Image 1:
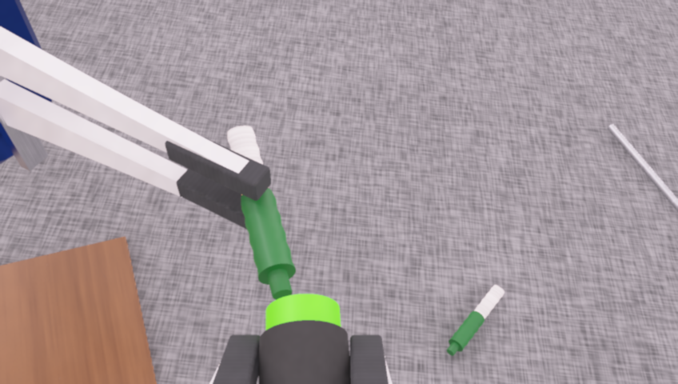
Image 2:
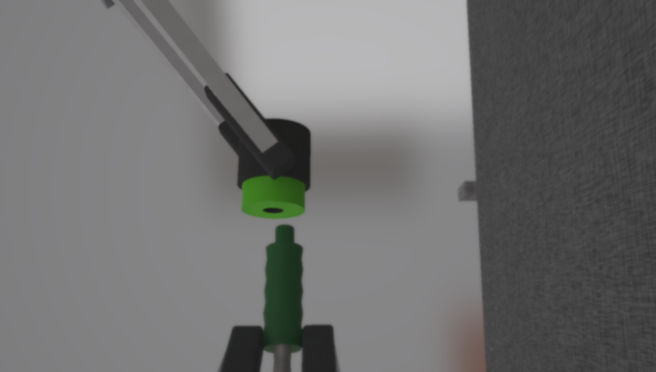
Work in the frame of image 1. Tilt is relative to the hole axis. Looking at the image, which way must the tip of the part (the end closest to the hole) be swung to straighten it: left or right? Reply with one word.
left
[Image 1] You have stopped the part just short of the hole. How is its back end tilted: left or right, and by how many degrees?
Left, 12°
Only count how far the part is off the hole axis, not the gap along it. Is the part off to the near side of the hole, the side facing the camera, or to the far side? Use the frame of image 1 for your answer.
far
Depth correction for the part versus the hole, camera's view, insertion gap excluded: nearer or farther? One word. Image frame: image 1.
nearer
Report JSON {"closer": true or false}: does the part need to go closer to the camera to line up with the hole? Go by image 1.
{"closer": true}
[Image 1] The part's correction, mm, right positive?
5.0 mm
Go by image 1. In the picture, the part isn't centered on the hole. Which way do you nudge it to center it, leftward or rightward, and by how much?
Rightward, 5.0 mm
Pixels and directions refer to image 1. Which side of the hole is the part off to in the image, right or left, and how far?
Left, 5.0 mm
